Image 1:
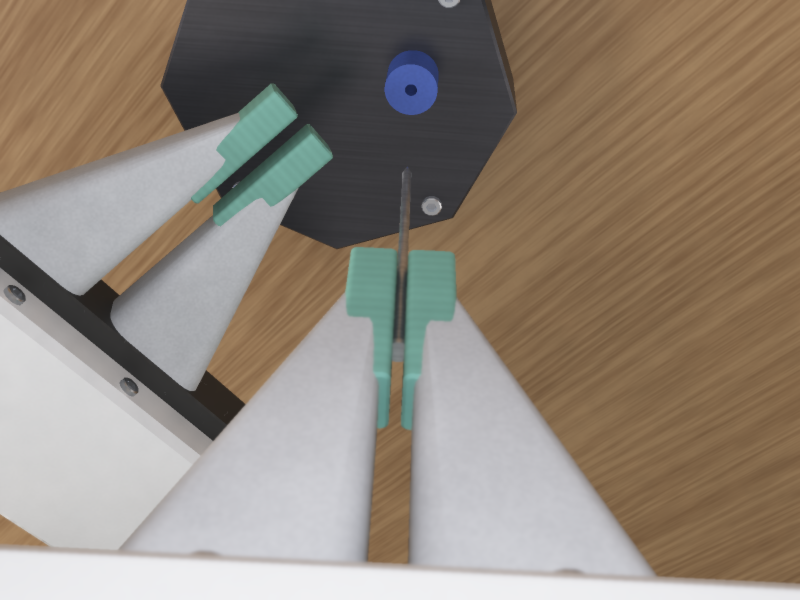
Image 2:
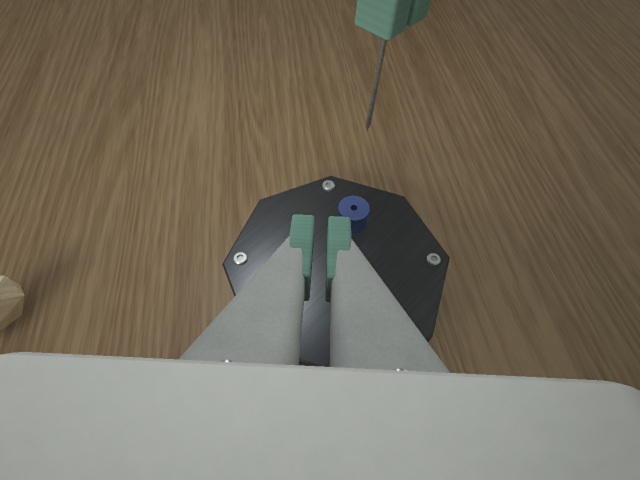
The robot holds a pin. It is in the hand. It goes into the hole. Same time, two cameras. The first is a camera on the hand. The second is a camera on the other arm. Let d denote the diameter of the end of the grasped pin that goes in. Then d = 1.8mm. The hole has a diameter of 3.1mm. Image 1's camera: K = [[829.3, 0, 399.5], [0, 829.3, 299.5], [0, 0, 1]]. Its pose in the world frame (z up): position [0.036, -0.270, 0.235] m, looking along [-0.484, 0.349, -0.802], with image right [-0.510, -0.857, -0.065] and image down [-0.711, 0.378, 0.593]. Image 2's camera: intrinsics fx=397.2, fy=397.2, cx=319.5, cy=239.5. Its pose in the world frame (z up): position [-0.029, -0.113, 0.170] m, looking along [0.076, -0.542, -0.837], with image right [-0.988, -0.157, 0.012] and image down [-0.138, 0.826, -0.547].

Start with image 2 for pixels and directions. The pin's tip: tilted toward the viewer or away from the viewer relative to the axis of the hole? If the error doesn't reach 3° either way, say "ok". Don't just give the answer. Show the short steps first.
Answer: If it were straight, the pin would be seen about 49° from end-on
It's seen about 50° from end-on
Its back end leans 50 - 49 = 1° away from the viewer, so its tip points toward the viewer
So: ok
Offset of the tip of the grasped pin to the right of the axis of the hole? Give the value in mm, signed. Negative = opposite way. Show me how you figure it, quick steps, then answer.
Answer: Tip at (366, 130), hole at (354, 207)
Gap along the axis ≈ 41.8 mm
Pushed straight in, it lands at (356, 205)
Its miss has a component of 1.8 px to the right
Scale that way ≈ 2.33 px/mm
Offset = 1.8 / 2.33 = 0.8 mm
So: +0.8
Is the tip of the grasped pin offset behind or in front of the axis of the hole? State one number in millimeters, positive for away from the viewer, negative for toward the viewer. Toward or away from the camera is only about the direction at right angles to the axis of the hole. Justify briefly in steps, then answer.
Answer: Image 2: tip at (366, 130), hole at (354, 207)
Image 1: tip at (407, 167), hole at (410, 90)
Let g be the gap along the axis, d the offset away from image 2's camera, and s the offset to the right in image 2
s ≈ 0.8 mm
In image 2 it looks 26.8 mm out along the axis: 0.62 g + 0.79 d = 26.8
In image 1 it looks 15.8 mm out along the axis: 0.38 g - 0.57 d + 0.73 s = 15.8
Solving: g = 41.8 mm, d = 1.1 mm
So: +1.1
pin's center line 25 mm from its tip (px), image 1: (404, 231)
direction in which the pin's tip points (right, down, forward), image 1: [0.03, -0.61, 0.79]
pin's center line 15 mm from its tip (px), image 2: (374, 92)
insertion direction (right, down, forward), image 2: [-0.01, 0.55, 0.84]
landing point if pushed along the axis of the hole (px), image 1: (416, 90)
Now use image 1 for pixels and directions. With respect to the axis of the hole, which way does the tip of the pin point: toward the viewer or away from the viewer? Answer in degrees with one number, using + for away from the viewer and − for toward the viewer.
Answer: -1
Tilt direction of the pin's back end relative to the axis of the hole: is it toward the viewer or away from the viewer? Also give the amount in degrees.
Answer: 1° away
